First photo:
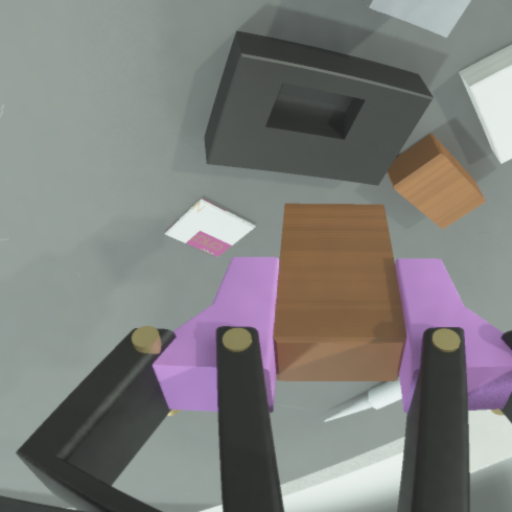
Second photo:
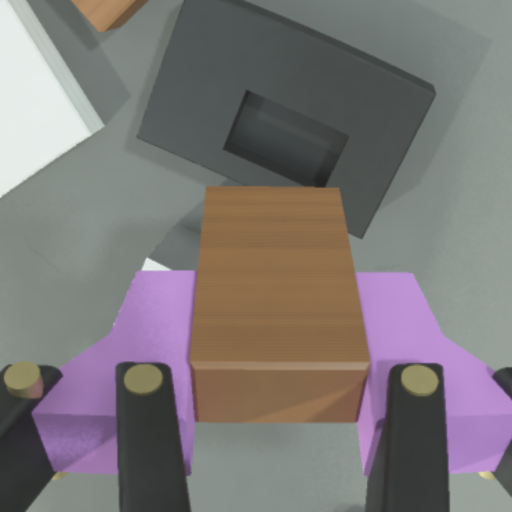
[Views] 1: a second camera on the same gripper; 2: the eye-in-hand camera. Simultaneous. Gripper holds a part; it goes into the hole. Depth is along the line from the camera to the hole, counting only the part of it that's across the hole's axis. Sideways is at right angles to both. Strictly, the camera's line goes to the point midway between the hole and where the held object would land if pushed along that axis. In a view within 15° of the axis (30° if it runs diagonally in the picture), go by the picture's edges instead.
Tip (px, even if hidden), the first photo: (333, 223)
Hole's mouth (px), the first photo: (315, 112)
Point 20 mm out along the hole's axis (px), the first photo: (330, 156)
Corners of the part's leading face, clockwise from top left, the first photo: (287, 204), (380, 205), (376, 242), (289, 242)
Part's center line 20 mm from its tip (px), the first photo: (336, 281)
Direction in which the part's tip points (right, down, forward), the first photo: [0.01, -0.67, 0.74]
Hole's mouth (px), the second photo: (284, 142)
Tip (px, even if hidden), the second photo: (271, 214)
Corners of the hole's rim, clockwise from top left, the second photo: (246, 89), (349, 135), (321, 194), (222, 149)
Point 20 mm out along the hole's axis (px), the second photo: (269, 165)
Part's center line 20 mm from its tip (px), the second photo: (274, 289)
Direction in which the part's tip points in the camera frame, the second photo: [0.01, -0.67, 0.74]
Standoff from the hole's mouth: 44.4 mm
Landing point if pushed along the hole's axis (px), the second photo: (305, 149)
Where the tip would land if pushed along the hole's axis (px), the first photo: (298, 111)

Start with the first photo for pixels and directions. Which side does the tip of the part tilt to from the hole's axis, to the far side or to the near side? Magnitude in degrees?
16.9° to the far side

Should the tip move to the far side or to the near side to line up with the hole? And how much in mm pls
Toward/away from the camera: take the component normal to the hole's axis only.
2.6 mm to the far side

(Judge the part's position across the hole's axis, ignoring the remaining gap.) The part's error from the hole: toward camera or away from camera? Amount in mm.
Toward camera, 2.6 mm.

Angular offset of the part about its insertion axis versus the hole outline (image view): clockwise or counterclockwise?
counterclockwise

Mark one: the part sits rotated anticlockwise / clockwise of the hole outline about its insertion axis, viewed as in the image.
anticlockwise

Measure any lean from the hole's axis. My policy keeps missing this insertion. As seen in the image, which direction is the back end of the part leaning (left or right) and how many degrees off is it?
Left, 8.1 degrees

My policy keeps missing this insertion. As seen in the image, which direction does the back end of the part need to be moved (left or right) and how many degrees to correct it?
Right, 8.1 degrees

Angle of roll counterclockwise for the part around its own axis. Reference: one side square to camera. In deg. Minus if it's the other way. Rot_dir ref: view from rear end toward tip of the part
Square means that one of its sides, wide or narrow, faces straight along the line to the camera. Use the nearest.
-3.5
